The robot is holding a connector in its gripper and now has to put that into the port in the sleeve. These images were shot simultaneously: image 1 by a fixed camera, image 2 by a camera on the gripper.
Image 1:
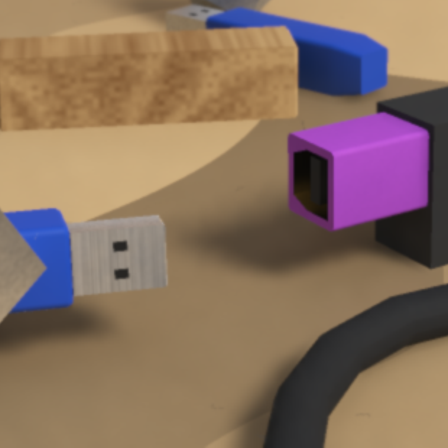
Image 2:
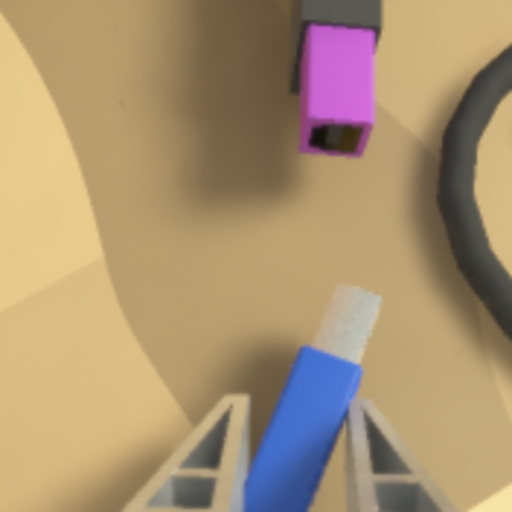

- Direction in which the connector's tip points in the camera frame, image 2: [0.36, -0.91, 0.22]
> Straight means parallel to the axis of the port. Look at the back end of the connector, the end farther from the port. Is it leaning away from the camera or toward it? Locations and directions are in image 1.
Away
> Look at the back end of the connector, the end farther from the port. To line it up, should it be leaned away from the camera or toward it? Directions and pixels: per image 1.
Toward it
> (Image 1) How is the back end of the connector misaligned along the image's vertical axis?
Tilted up
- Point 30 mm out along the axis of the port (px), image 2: (331, 317)
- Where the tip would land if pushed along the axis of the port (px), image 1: (329, 204)
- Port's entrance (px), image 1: (310, 182)
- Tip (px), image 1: (161, 247)
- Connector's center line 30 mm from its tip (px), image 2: (288, 471)
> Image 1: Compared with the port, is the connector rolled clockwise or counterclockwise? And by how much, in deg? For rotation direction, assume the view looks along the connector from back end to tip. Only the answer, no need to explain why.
Counterclockwise, 6°
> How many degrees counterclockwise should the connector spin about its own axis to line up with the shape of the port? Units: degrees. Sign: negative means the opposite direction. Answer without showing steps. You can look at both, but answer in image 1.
-6
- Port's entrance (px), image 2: (335, 138)
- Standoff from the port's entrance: 2.59 cm
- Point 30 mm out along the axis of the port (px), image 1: (114, 229)
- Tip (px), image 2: (358, 298)
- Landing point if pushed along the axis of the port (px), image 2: (360, 146)
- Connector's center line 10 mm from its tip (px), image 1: (82, 254)
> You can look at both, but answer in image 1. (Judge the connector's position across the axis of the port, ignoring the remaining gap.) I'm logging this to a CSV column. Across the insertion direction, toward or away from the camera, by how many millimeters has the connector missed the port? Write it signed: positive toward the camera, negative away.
3.2
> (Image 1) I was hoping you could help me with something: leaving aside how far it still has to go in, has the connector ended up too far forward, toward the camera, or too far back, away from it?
forward
